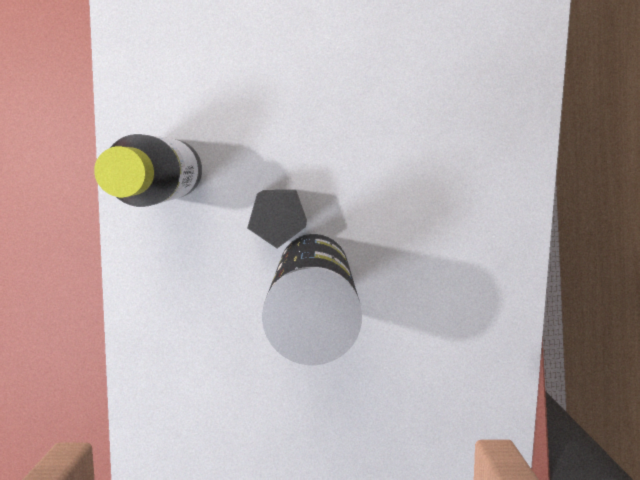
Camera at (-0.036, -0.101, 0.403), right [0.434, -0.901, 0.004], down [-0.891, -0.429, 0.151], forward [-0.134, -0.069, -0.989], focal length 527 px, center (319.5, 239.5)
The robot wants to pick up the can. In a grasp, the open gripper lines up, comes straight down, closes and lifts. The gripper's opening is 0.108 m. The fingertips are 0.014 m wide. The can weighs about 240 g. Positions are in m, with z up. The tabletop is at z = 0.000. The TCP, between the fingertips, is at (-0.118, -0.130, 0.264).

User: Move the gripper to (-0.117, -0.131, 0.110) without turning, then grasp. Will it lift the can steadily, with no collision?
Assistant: Yes.

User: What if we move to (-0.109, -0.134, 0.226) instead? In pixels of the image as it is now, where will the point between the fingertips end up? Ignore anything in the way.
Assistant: (311, 387)
